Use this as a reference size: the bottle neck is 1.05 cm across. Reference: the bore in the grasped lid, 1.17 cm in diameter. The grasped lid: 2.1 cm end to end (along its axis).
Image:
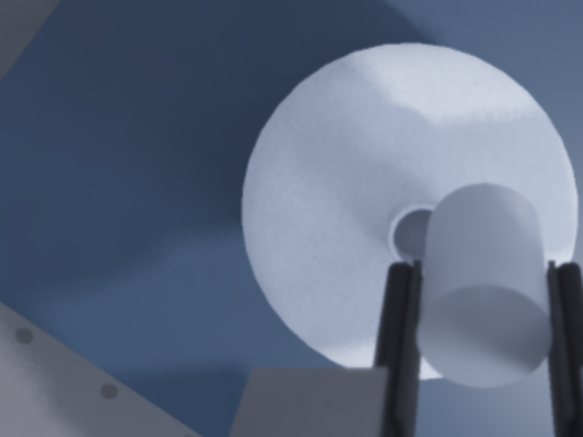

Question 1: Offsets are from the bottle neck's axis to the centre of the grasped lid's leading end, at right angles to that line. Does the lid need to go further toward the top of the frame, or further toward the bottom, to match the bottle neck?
Further toward the bottom

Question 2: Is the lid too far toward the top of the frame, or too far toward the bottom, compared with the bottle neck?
Too far toward the top

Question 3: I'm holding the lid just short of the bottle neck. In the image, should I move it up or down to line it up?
down

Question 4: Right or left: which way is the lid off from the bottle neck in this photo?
It's off to the right.

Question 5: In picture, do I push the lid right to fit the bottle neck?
No

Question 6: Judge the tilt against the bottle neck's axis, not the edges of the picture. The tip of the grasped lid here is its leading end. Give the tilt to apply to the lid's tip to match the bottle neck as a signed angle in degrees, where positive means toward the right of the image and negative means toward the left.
-8°

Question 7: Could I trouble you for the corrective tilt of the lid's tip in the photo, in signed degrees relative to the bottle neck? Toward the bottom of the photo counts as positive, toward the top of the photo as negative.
+24°

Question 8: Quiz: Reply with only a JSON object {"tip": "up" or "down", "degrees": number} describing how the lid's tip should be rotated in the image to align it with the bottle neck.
{"tip": "down", "degrees": 24}

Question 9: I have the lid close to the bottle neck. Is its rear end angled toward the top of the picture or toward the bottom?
Bottom
